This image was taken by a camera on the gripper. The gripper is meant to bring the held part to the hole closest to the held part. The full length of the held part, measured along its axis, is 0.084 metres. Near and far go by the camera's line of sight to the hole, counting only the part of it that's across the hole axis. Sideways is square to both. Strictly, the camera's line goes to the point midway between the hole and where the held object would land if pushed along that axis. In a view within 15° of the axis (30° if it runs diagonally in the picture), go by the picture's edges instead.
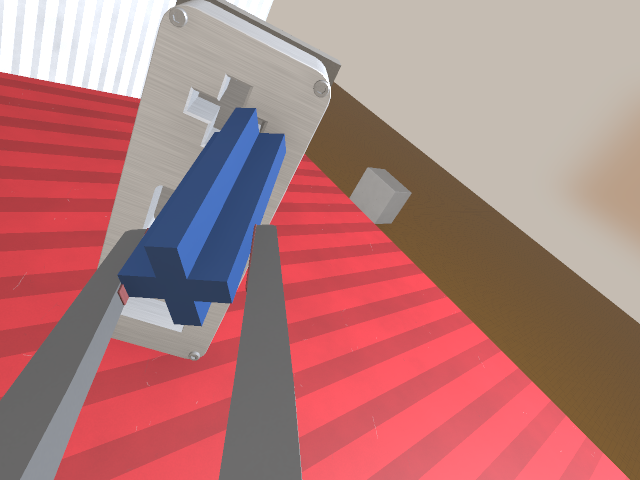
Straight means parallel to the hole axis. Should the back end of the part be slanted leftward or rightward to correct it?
It should be slanted rightward.
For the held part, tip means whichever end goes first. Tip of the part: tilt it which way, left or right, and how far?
5° to the left
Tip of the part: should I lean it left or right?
Left.
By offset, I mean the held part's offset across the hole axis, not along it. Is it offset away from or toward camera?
Away
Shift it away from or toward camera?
Toward
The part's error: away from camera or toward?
Away from the camera.
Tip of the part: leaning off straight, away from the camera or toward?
Toward
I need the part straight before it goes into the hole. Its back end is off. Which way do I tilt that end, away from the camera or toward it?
Toward the camera.
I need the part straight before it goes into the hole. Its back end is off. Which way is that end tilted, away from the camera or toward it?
Away from the camera.
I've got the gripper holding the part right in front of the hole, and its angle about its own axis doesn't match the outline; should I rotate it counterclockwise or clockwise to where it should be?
Rotate it 27° clockwise.
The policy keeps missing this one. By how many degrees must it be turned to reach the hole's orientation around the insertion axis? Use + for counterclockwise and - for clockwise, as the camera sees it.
-27°
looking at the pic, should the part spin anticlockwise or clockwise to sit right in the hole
clockwise
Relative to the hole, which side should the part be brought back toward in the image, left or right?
Left
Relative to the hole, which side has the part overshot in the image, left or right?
Right
